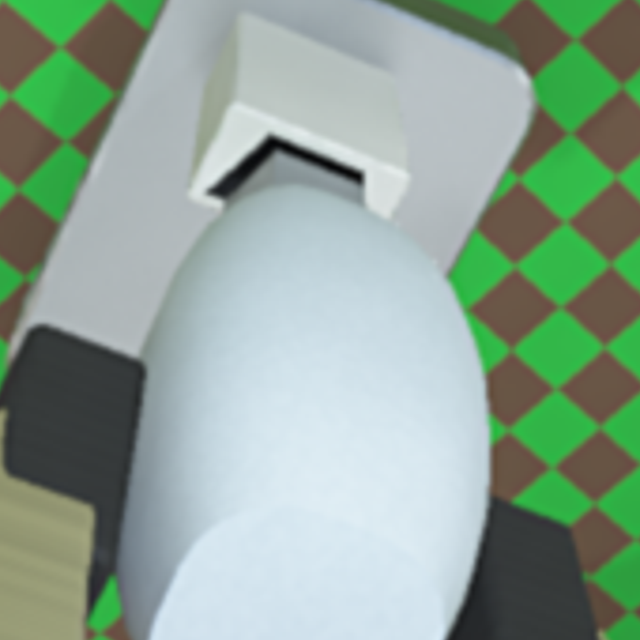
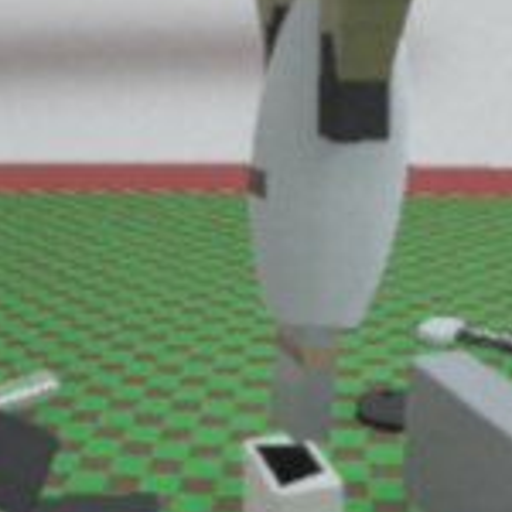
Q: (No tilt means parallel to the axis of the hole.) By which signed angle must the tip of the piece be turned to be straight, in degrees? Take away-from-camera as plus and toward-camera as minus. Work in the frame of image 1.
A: -8°
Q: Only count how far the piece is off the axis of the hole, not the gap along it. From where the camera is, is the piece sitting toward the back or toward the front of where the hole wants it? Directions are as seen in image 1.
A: front
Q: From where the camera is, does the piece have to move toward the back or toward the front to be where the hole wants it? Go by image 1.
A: back
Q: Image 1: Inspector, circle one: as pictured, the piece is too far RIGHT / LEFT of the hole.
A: Right
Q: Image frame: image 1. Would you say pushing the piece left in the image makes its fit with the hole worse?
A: No
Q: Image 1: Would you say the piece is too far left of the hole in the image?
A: No
